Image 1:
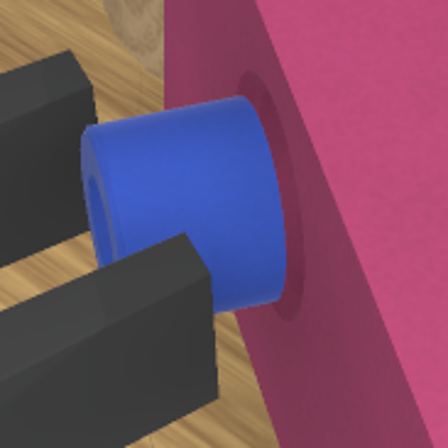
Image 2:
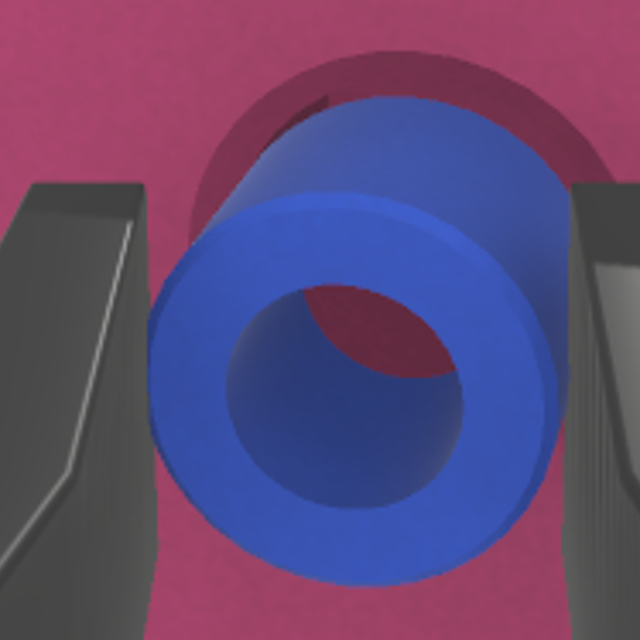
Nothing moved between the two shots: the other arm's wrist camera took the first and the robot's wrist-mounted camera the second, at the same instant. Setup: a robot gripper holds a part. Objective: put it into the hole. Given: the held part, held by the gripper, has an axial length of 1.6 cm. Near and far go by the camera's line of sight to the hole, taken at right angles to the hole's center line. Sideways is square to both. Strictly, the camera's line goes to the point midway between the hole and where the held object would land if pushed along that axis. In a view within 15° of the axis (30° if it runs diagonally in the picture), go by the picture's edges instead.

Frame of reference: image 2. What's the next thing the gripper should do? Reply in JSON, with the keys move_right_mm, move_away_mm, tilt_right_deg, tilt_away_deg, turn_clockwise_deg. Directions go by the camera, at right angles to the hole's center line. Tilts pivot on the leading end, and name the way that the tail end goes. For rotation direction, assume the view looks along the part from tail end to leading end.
{"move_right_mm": 0.0, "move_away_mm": 0.0, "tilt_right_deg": 0, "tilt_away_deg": 0, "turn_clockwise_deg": 0}
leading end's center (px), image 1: (256, 200)
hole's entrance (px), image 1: (267, 198)
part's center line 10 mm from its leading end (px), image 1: (157, 220)
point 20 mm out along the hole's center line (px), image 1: (68, 238)
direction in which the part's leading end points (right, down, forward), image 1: [0.98, -0.21, 0.06]
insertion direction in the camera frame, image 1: [0.98, -0.21, 0.07]
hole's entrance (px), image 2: (410, 271)
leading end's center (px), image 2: (406, 278)
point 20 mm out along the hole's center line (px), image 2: (327, 428)
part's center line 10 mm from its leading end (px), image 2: (367, 352)
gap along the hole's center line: 1 mm
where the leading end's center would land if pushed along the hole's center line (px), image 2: (410, 270)
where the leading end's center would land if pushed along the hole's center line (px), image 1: (267, 198)
